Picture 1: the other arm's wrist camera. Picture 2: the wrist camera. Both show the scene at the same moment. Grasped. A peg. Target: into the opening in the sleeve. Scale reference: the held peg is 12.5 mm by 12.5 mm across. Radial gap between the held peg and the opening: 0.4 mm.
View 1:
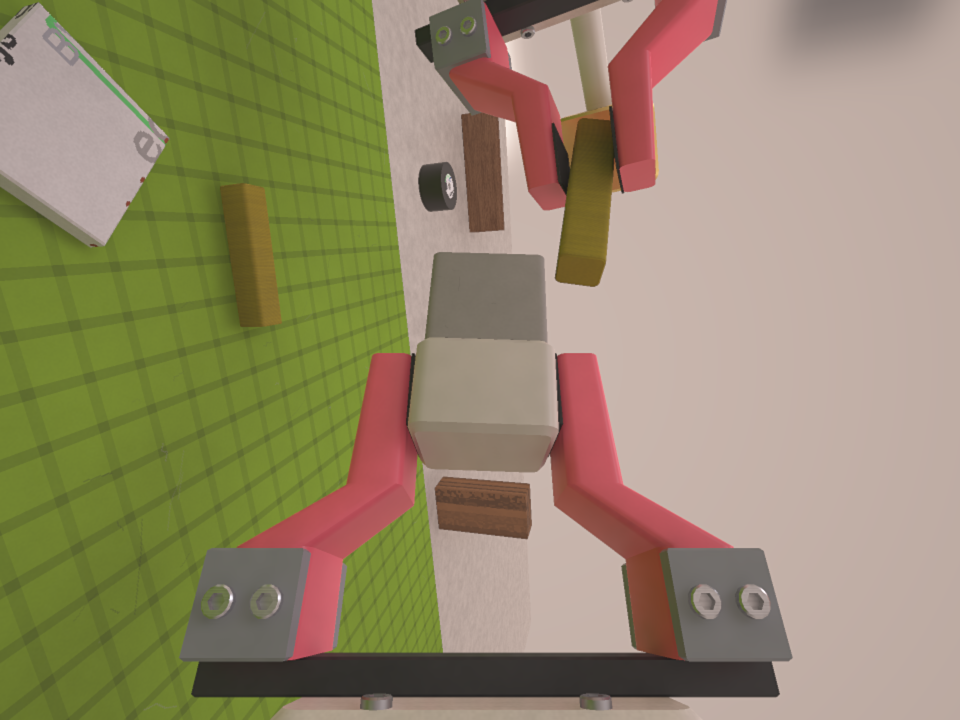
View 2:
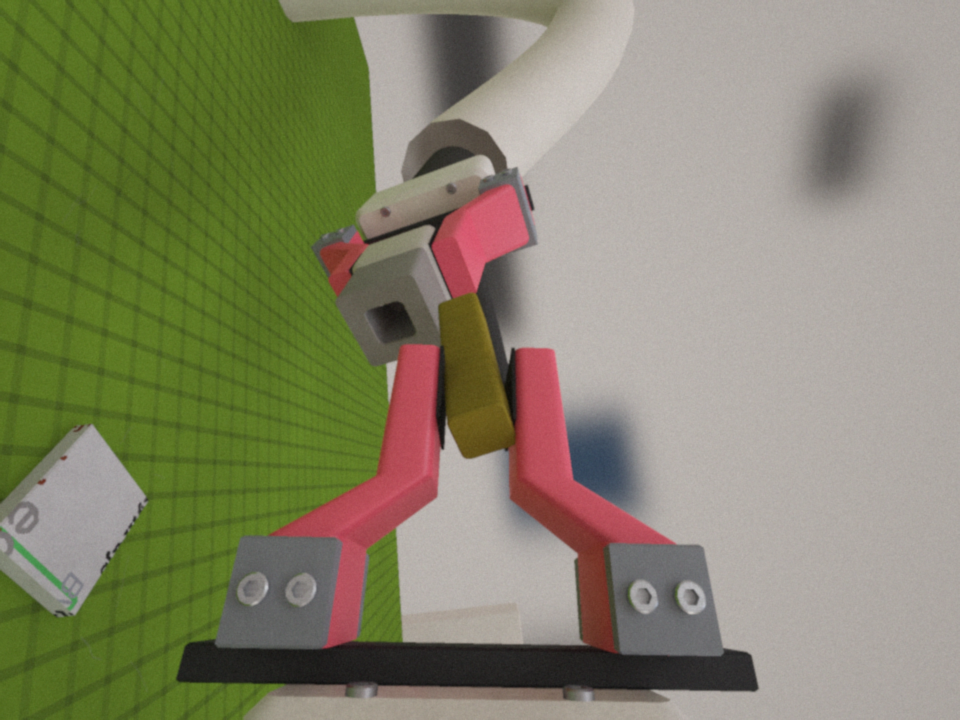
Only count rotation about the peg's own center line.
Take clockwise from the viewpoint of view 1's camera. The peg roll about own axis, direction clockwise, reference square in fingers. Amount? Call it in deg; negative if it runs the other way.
20
